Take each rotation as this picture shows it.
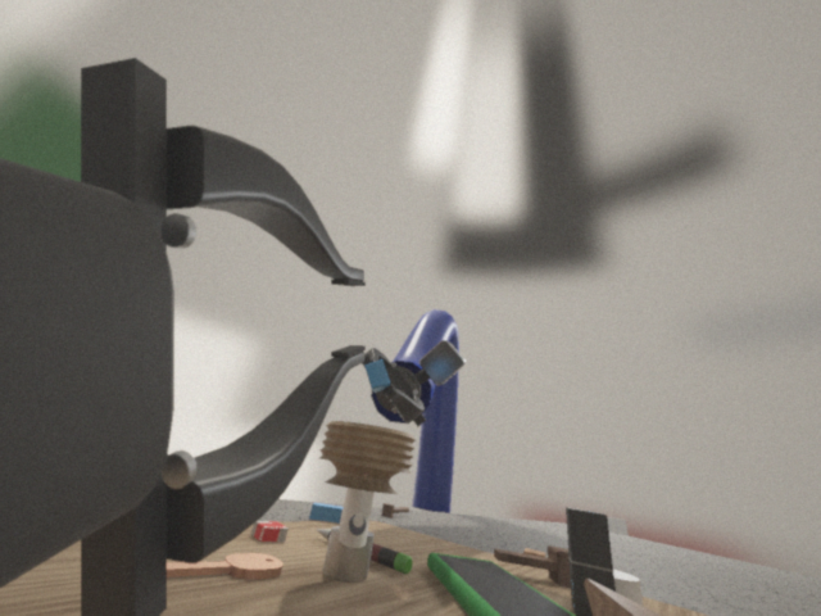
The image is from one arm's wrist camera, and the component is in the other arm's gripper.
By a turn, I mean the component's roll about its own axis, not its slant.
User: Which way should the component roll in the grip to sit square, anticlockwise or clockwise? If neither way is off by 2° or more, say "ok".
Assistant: Anticlockwise
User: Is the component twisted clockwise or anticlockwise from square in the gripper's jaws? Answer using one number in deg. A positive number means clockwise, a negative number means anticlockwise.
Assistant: +19
